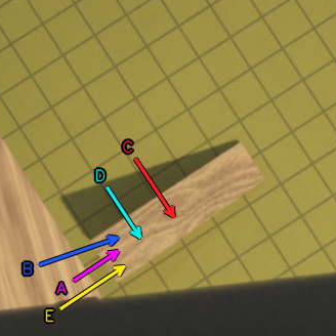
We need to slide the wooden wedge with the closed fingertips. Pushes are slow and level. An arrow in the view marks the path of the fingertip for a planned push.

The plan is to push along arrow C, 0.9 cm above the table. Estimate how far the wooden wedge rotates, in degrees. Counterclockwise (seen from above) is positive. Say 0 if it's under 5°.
-27

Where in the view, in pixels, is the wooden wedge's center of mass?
[163, 220]

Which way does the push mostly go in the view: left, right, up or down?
down

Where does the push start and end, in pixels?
From [135, 159] to [173, 215]
